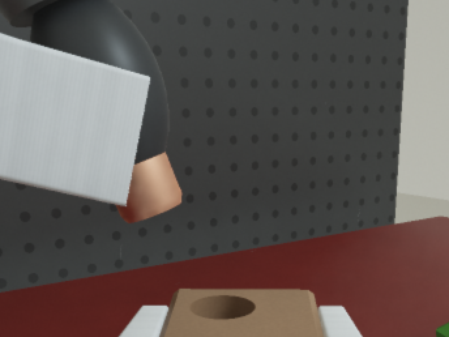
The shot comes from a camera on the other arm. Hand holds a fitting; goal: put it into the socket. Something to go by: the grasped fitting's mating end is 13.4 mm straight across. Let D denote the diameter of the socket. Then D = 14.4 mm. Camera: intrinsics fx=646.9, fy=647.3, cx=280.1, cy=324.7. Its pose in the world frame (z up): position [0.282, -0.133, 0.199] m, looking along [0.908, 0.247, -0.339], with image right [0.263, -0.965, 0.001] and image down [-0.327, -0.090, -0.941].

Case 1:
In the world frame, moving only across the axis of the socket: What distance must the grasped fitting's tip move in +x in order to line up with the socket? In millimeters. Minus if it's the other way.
3.5
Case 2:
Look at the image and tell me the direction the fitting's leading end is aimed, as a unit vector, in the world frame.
[0.10, -0.32, -0.94]
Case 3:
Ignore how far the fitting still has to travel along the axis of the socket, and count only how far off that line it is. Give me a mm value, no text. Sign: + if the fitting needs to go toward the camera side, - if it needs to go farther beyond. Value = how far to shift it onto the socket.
2.1
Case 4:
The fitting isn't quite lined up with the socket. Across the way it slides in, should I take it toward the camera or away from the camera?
toward
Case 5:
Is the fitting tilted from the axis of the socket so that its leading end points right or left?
Right
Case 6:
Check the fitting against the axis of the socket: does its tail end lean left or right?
Left
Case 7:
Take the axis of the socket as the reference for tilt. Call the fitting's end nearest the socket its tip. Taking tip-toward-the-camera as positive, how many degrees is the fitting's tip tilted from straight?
5.4 degrees
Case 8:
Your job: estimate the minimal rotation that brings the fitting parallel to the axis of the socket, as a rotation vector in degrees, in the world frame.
[20, 3, 1]
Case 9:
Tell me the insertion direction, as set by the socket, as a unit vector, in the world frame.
[0.05, 0.03, -1.00]
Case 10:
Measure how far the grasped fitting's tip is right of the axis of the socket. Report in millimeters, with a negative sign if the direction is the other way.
-13.6
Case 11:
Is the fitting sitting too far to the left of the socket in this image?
Yes
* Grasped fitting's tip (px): (154,212)
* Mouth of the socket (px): (222,306)
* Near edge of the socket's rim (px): (224,319)
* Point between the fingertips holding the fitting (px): (138,142)
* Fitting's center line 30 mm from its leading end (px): (92,64)
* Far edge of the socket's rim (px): (220,295)
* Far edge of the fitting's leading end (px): (156,208)
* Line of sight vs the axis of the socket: 68.6 deg
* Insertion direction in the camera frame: [-0.02, 0.92, 0.39]
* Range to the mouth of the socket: 14.2 cm
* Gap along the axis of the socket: 20.7 mm
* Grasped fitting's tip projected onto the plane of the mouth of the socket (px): (160,305)
